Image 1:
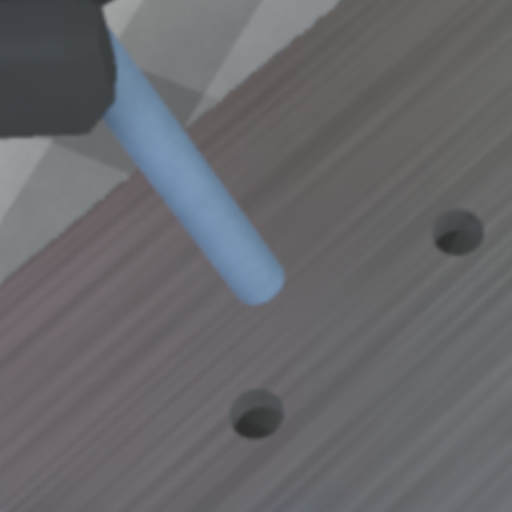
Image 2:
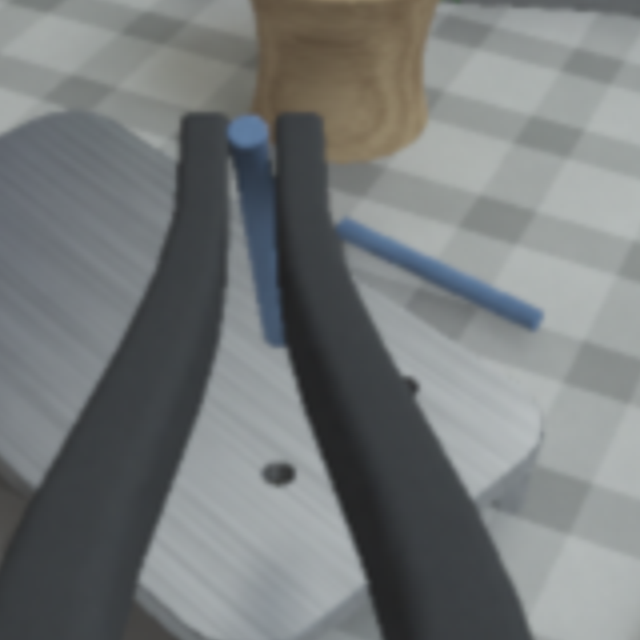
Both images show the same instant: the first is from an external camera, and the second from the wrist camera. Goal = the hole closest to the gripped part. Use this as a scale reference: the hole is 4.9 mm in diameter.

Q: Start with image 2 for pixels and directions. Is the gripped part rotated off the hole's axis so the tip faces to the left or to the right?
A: Right
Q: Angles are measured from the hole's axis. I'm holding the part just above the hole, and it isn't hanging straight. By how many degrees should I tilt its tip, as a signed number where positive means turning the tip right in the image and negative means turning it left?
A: -5°
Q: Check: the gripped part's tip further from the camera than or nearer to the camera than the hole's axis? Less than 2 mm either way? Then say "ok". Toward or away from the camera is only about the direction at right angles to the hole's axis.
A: Further
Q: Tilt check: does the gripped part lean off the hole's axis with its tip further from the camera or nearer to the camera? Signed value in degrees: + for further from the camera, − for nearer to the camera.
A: 17
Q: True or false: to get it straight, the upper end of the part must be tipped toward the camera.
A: False
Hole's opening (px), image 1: (256, 413)
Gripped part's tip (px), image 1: (260, 283)
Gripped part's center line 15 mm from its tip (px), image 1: (183, 178)
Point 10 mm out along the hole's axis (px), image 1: (244, 362)
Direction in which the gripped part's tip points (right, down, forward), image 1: [0.33, 0.56, 0.76]
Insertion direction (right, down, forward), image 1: [0.04, 0.52, 0.85]
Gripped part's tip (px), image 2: (279, 334)
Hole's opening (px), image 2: (278, 474)
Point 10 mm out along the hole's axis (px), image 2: (279, 423)
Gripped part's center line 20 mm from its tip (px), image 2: (265, 248)
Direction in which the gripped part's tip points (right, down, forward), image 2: [0.10, 0.61, 0.79]
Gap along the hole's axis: 23 mm
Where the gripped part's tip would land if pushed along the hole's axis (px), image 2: (277, 460)
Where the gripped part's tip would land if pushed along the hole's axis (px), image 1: (286, 410)
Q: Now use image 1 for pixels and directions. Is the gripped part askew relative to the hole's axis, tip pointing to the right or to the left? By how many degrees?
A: 16° right
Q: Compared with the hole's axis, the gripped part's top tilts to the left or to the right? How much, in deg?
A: 16° left
